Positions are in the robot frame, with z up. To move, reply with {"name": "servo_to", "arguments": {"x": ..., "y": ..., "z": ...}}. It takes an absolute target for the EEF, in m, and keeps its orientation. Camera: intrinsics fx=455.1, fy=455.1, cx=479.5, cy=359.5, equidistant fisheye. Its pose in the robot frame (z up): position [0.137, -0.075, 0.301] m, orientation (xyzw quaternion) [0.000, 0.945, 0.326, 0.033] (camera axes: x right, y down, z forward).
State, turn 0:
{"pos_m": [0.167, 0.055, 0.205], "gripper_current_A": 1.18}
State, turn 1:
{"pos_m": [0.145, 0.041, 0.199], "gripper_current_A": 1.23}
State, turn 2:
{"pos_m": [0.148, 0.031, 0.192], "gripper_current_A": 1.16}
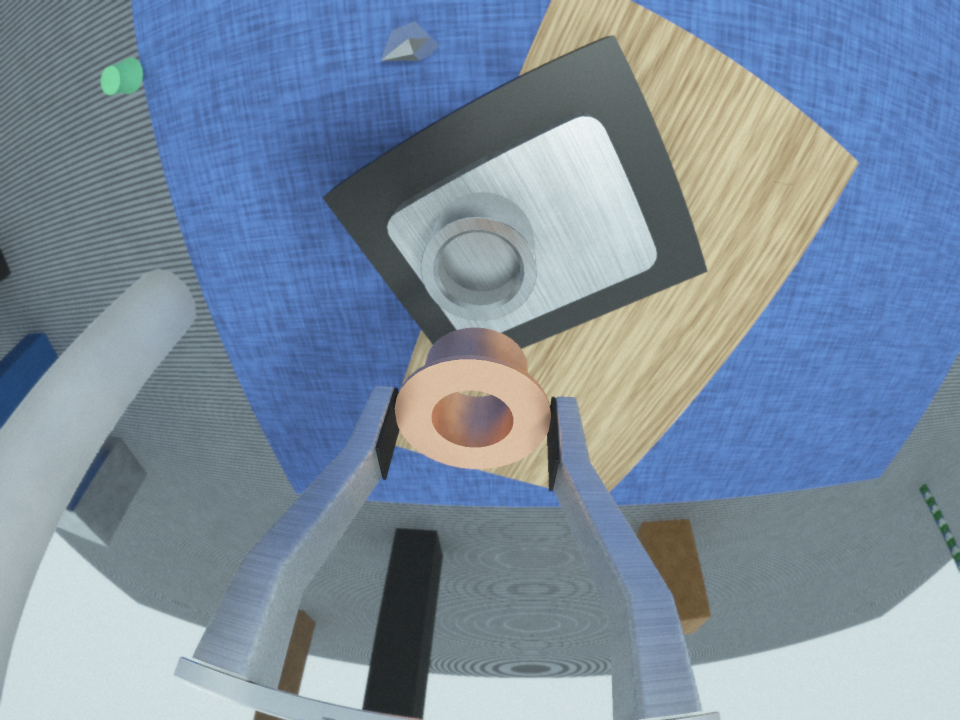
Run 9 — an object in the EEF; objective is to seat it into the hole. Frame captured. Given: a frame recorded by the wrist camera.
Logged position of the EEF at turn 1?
[0.145, 0.041, 0.199]
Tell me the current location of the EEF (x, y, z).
[0.148, 0.031, 0.192]
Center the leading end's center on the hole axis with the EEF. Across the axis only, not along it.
{"name": "servo_to", "arguments": {"x": 0.151, "y": 0.024, "z": 0.192}}
